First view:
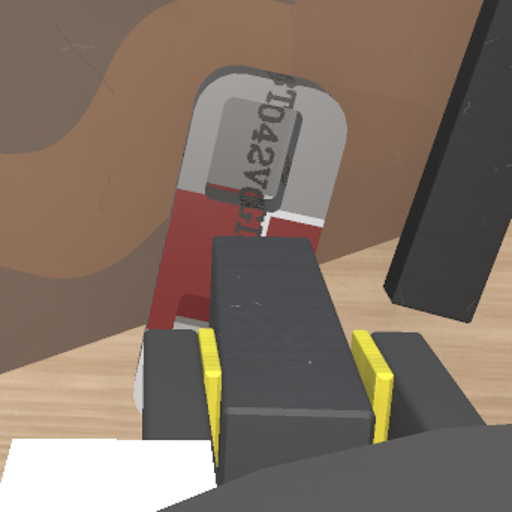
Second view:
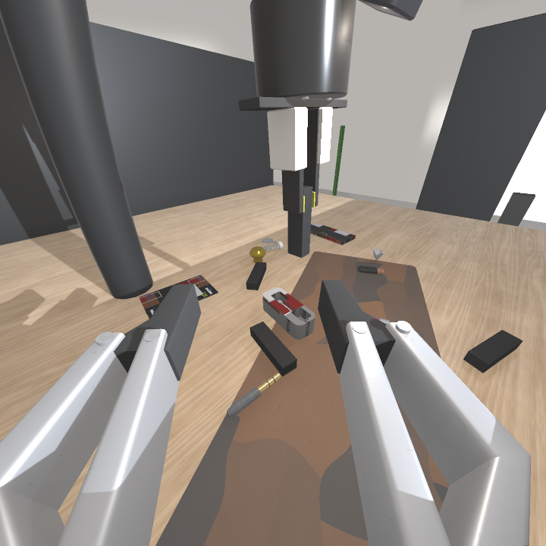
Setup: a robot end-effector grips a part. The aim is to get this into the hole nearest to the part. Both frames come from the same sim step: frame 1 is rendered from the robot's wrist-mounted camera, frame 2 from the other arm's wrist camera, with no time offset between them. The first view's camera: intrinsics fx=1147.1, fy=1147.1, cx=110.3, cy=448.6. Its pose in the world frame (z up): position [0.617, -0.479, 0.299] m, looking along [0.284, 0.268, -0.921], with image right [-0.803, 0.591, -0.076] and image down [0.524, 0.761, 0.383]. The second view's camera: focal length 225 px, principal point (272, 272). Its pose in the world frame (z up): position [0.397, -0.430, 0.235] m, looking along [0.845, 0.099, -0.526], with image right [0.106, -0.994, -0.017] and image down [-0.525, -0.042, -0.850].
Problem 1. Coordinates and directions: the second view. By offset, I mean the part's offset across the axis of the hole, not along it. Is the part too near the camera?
No
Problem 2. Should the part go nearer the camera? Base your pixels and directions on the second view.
Yes
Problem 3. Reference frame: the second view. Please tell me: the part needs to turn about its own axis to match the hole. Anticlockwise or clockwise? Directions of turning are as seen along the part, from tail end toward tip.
Clockwise
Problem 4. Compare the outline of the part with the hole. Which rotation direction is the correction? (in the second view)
Clockwise
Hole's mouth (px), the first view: (253, 155)
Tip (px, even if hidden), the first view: (257, 298)
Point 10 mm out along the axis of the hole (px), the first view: (254, 162)
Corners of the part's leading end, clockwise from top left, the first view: (216, 238), (306, 240), (297, 357), (211, 354)
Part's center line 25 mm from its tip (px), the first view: (266, 348)
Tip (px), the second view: (298, 253)
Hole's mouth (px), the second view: (301, 313)
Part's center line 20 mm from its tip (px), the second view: (298, 237)
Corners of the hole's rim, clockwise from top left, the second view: (290, 311), (300, 306), (312, 315), (302, 321)
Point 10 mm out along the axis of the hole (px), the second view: (301, 308)
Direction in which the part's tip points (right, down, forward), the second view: [0.04, 0.86, 0.52]
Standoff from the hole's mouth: 87.4 mm
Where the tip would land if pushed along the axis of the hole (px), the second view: (295, 309)
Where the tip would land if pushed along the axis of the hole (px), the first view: (242, 201)
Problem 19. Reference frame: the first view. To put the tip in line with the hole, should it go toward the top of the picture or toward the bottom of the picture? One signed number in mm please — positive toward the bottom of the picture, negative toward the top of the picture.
-10.4
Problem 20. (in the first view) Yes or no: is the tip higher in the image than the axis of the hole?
No
